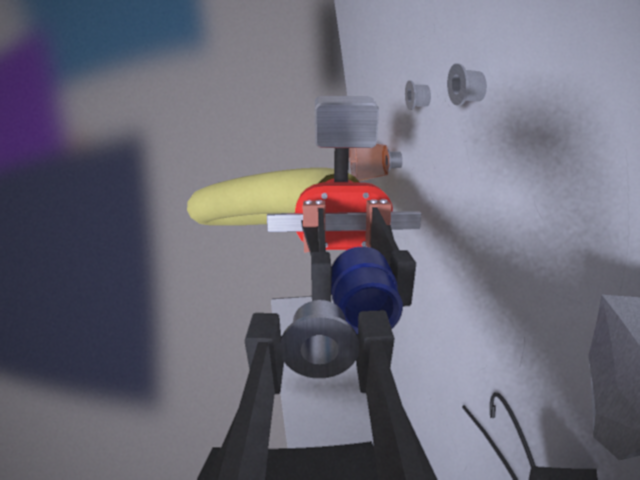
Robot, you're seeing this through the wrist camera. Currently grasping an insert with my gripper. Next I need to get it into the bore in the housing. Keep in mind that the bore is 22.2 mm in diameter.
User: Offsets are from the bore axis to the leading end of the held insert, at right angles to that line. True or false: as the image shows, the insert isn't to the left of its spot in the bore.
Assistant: False

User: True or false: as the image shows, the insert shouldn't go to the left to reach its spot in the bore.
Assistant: True

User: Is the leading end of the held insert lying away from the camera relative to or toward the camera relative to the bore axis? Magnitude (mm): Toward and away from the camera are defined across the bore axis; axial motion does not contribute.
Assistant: toward, 6.6 mm

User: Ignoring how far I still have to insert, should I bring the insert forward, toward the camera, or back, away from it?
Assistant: I should bring it back.

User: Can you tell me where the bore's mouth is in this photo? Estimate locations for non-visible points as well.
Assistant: (370, 312)

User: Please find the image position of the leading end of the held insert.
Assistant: (319, 322)

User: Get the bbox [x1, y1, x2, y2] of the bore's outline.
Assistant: [345, 290, 394, 332]

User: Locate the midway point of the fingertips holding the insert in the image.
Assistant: (319, 341)

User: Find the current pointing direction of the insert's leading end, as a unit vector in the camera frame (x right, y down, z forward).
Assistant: [0.00, -0.31, 0.95]

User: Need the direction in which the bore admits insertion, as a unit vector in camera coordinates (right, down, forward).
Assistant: [0.00, -0.32, 0.95]

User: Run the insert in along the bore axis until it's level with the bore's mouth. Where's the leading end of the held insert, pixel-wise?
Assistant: (318, 307)

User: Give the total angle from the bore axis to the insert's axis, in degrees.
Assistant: 0.3°
